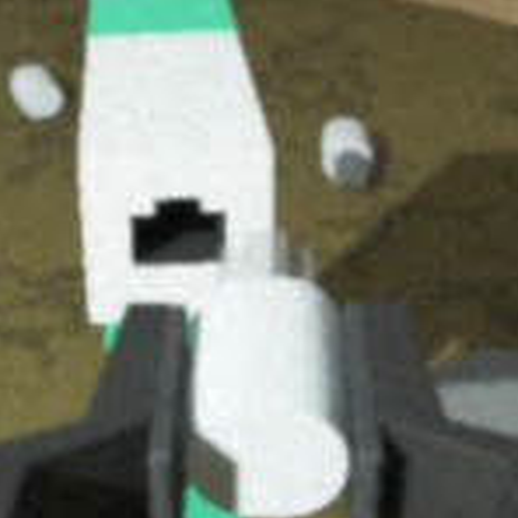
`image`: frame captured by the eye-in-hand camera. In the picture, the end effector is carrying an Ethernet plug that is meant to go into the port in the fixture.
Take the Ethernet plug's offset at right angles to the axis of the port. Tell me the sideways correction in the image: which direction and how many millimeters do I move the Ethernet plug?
Left, 10.7 mm
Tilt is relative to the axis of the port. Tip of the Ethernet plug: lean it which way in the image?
Left
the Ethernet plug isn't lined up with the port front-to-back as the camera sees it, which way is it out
back, away from the camera
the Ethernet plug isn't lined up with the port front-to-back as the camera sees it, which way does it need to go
forward, toward the camera
